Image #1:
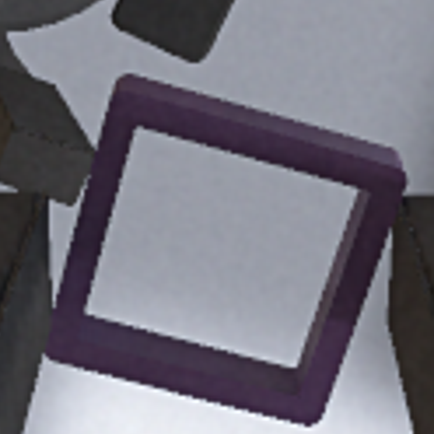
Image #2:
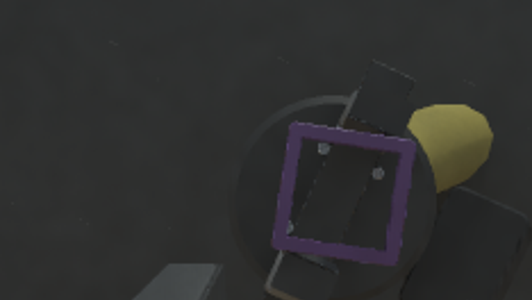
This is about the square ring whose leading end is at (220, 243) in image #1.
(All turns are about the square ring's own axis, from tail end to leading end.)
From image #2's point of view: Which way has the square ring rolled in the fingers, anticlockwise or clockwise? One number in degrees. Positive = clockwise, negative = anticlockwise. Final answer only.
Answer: -16
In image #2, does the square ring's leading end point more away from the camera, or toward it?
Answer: Toward
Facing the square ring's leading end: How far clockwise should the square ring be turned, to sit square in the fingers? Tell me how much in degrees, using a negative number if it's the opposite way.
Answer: 16
